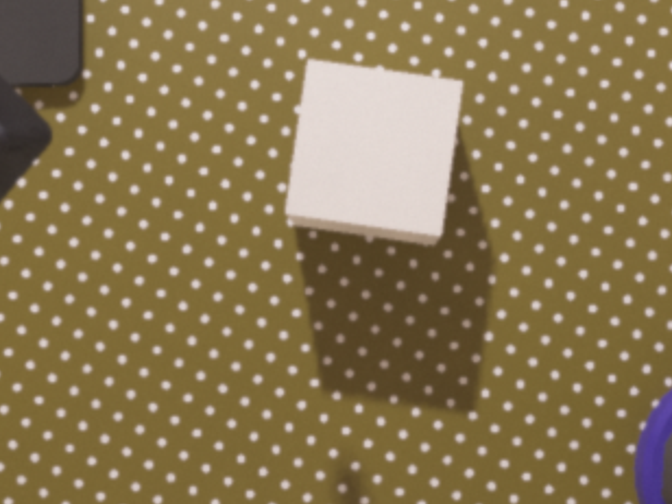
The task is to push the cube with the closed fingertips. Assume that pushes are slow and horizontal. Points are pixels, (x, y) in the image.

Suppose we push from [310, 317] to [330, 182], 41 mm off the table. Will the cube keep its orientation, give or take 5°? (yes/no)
no
